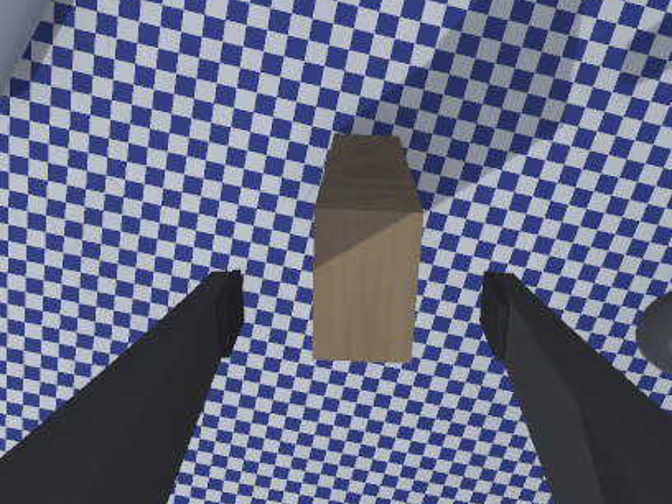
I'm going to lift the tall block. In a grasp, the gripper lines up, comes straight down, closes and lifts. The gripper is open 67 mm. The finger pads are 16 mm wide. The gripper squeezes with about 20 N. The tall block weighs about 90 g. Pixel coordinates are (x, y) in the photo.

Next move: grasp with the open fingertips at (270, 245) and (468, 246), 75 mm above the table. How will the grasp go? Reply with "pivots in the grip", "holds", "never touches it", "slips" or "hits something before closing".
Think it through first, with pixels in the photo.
Way in: clear.
The fingers overlap it by 30 mm from their tips.
Width at the pads: 29 mm
Once gripped, the pads press on it head-on.
Weight: about 90 g
Center of mass: (364, 224), 1 mm horizontally from the middle of where it's gripped
The pads can hold that.
Answer: holds
